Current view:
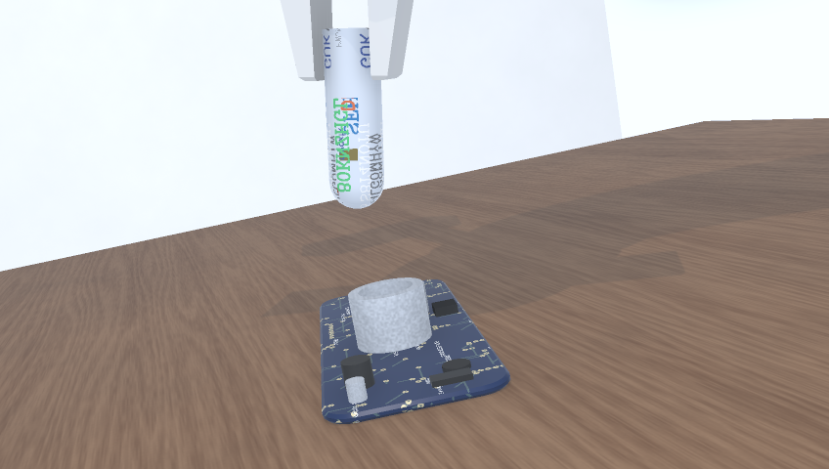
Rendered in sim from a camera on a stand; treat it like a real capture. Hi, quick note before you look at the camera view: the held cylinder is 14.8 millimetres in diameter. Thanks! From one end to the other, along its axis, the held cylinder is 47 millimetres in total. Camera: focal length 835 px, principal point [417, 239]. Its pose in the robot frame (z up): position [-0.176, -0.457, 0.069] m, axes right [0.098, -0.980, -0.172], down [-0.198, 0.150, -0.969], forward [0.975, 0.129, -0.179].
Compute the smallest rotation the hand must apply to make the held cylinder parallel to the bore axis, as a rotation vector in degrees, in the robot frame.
[-9, 1, 0]
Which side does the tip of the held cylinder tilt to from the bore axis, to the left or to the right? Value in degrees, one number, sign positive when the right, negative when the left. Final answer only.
-8
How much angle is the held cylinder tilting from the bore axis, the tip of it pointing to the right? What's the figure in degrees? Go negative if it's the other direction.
-8
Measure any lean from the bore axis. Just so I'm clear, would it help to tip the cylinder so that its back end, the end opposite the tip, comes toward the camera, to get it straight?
No
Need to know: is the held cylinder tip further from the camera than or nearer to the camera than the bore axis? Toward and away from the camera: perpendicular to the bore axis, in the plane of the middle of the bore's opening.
further
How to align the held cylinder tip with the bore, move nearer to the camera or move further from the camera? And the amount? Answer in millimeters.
3.9 mm nearer
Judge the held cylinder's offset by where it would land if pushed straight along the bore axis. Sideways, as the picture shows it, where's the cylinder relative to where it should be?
Too far left
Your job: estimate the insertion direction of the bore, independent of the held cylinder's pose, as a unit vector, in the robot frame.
[0.00, 0.00, -1.00]
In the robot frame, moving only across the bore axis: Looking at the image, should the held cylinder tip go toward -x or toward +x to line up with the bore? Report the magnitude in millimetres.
3.3 mm -x
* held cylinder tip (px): [358, 207]
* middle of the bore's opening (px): [385, 288]
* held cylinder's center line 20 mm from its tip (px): [355, 133]
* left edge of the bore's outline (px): [357, 293]
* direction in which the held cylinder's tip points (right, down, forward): [0.02, 0.98, 0.22]
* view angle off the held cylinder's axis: 80°
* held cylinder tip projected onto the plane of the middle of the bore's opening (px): [373, 287]
